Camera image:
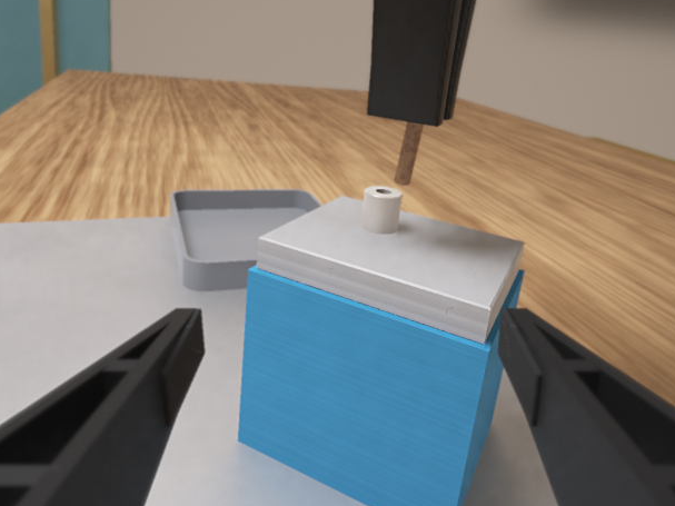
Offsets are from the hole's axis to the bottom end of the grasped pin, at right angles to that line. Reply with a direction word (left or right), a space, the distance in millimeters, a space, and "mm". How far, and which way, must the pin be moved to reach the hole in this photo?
left 5.8 mm
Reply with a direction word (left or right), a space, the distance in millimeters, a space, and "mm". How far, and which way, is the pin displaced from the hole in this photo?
right 5.8 mm
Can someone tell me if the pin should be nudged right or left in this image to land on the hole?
It should be nudged left.
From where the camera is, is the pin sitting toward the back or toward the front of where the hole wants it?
front
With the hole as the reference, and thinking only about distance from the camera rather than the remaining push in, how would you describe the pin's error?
Closer to the camera than the target
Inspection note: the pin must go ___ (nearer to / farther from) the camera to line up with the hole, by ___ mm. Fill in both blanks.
Farther from, 11.9 mm
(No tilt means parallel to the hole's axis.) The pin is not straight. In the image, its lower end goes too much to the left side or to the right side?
left
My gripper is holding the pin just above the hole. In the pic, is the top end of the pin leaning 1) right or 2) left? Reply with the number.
1
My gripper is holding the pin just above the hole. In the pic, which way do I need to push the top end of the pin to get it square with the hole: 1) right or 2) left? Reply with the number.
2
